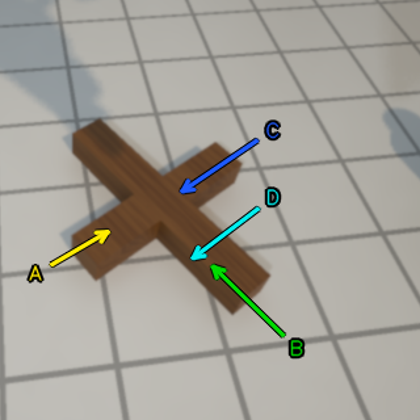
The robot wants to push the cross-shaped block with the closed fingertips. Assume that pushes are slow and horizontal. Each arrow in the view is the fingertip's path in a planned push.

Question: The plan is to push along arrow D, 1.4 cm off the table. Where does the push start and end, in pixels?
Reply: From (257, 208) to (193, 257)

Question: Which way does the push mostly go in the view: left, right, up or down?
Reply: left

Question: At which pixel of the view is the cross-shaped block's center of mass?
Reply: (159, 207)

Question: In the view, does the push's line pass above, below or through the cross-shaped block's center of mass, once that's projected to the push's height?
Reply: Below it

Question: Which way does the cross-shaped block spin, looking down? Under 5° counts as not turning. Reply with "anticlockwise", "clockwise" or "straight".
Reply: clockwise
